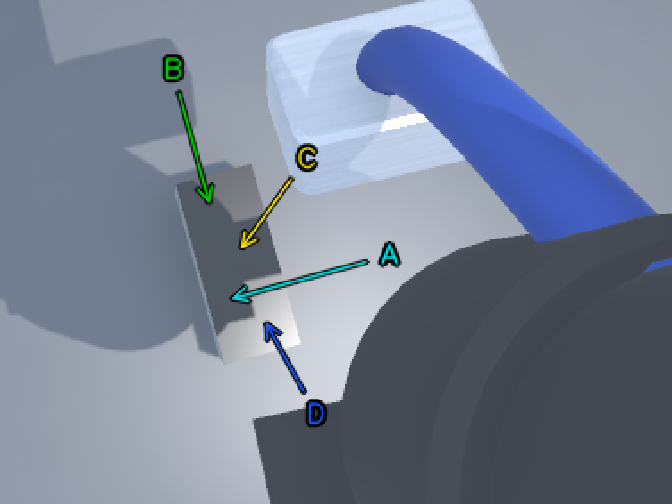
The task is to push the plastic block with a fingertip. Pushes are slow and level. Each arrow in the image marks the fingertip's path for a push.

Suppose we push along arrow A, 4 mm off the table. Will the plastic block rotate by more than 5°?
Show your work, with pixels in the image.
The push goes from (366, 261) to (233, 298).
In the image, it goes mostly left.
The center of mass is at (234, 264).
The push's line passes below the center of mass.
Pushing left, below the center of mass, turns it clockwise.
Answer: Yes
